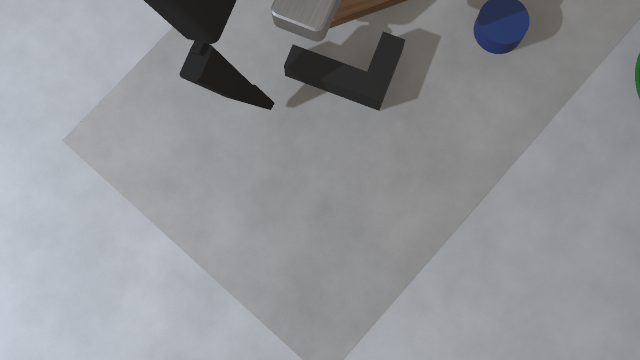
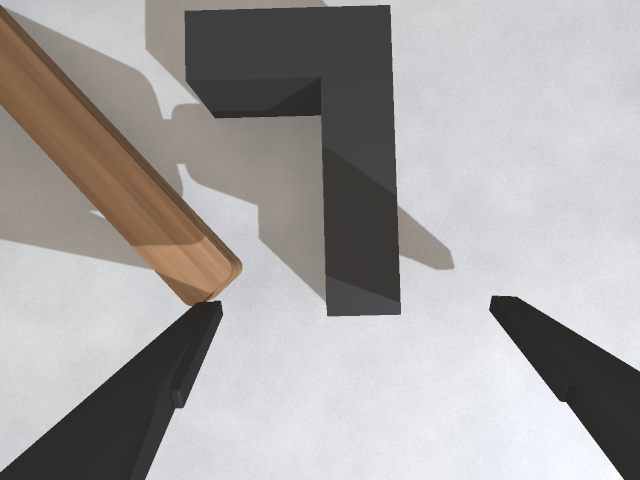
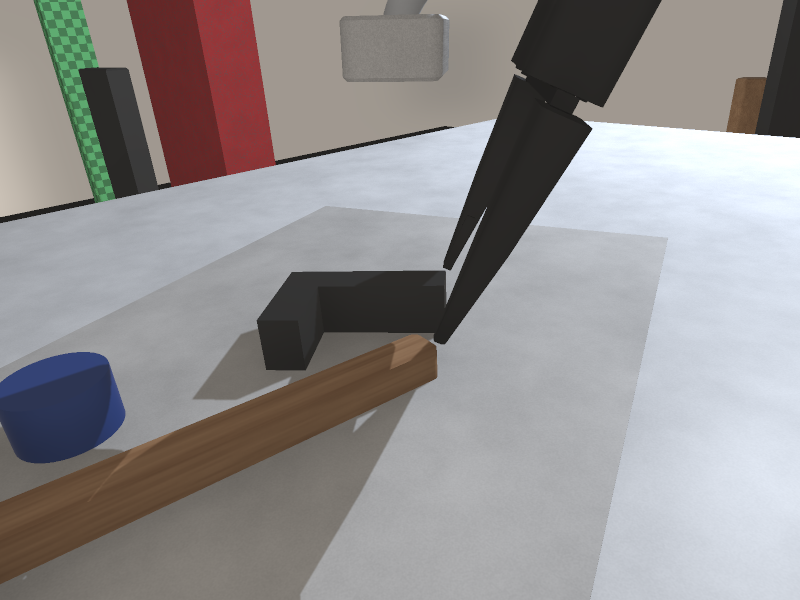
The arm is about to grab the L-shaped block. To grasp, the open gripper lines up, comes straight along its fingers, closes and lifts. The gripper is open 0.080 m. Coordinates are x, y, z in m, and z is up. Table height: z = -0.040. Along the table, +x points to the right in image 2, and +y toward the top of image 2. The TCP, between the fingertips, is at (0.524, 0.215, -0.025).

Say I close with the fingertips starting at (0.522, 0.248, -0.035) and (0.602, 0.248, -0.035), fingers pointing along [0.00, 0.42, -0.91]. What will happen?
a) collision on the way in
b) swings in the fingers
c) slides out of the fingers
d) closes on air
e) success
a
